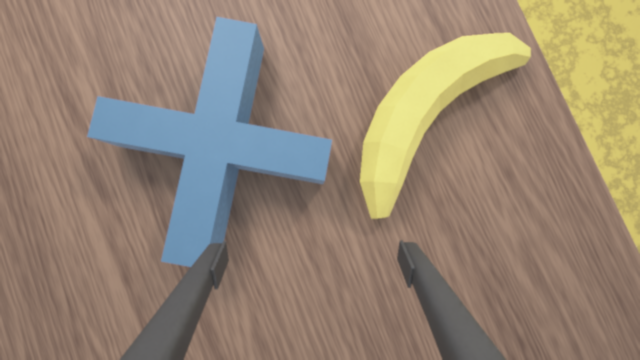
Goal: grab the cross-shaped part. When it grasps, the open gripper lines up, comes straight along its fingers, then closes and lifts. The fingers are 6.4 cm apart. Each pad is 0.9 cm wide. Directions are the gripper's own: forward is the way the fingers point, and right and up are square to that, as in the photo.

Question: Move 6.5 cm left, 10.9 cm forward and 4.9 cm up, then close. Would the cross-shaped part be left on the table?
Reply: No

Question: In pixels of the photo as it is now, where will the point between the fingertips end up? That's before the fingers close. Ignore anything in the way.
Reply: (209, 78)

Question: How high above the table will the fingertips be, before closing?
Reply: 1.4 cm

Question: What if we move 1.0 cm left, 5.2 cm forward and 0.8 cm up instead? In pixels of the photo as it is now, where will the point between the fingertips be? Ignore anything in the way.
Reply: (294, 175)

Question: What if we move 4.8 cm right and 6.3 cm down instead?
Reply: (415, 358)

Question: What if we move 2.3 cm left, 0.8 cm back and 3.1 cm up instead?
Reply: (239, 185)

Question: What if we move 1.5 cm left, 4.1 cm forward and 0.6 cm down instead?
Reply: (284, 209)

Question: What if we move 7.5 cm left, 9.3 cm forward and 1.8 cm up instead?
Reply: (192, 134)

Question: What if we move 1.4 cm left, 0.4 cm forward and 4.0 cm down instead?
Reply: (281, 317)

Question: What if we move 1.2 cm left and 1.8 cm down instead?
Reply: (282, 286)

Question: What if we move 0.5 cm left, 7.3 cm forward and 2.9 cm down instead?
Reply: (305, 214)
